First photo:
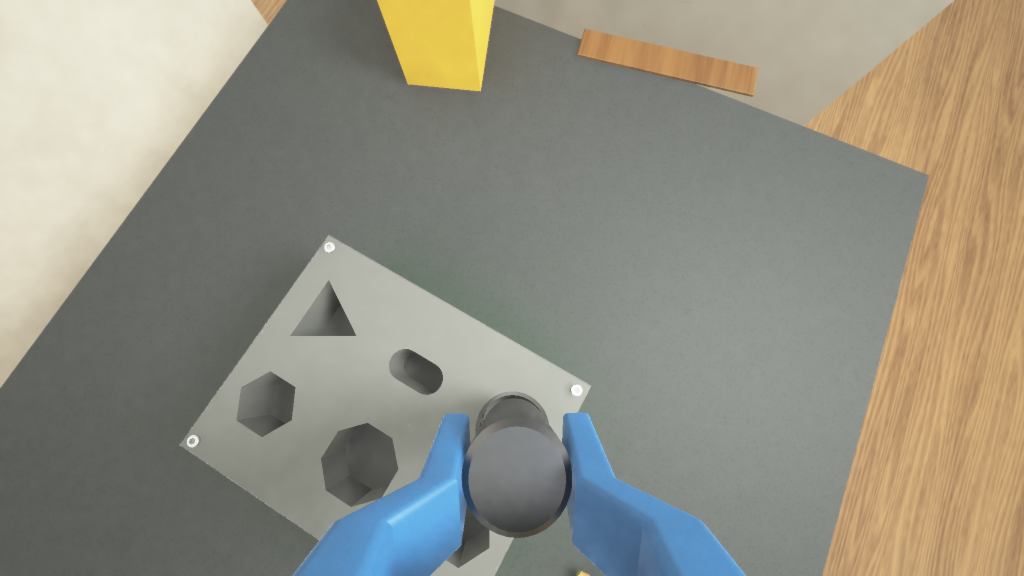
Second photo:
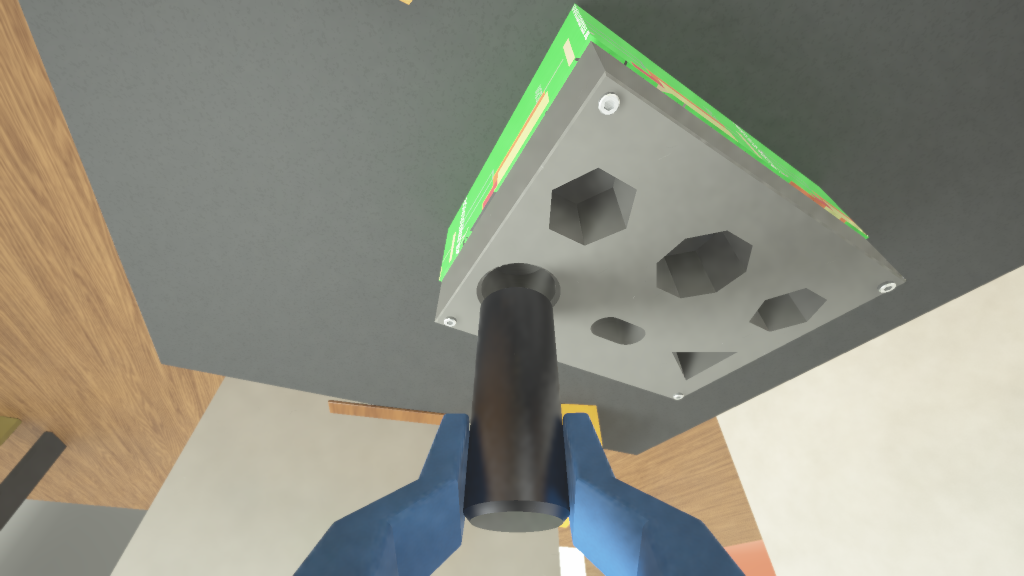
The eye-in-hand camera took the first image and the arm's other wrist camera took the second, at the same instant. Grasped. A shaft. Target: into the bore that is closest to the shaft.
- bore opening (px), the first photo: (512, 429)
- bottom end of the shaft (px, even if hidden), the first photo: (514, 431)
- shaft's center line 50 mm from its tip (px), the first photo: (515, 456)
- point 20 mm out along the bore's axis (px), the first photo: (512, 437)
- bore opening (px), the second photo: (518, 293)
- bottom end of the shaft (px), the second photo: (516, 308)
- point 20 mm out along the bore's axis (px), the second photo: (519, 332)
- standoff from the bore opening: 8 mm
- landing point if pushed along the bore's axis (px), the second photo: (516, 293)
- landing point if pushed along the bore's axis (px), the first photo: (514, 429)

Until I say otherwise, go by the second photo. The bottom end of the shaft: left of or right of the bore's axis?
left
